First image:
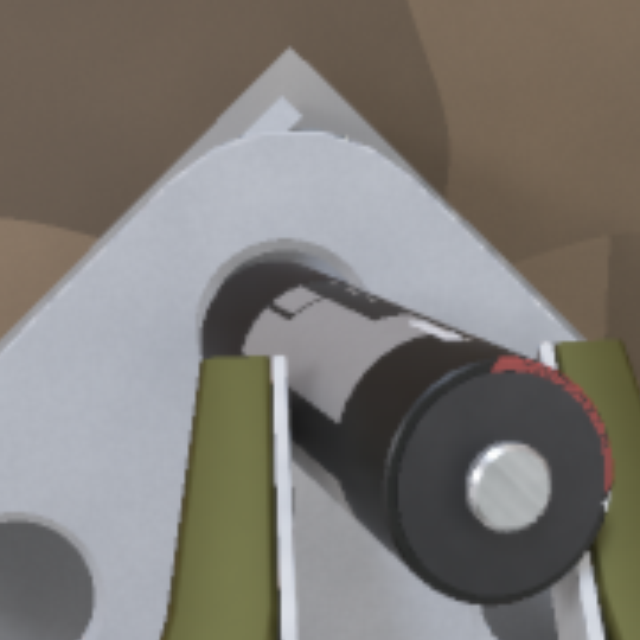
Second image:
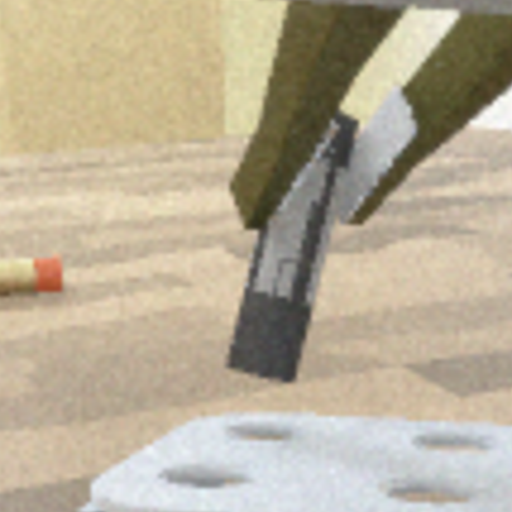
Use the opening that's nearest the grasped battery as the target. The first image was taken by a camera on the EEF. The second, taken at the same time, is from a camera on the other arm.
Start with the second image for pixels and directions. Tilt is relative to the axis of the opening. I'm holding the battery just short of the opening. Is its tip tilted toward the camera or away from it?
Toward the camera.
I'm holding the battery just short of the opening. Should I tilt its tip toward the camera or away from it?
Away from the camera.
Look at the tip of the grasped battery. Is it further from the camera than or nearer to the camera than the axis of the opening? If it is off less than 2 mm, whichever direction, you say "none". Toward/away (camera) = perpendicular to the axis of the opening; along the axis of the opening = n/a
none
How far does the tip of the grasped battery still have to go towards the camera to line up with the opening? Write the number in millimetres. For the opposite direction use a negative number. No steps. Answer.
0.4
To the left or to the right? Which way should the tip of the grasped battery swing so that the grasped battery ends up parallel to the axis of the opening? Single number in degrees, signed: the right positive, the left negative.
13
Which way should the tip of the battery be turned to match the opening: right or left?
Right
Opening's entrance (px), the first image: (285, 329)
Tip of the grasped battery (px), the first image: (275, 337)
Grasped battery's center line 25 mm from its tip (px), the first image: (362, 393)
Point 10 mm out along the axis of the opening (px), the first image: (285, 346)
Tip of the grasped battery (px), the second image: (259, 376)
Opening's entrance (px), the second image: (265, 431)
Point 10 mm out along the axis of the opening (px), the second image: (266, 381)
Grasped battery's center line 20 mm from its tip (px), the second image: (284, 274)
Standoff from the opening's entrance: 11.0 mm
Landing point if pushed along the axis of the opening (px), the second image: (259, 430)
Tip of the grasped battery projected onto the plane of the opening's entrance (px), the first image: (275, 318)
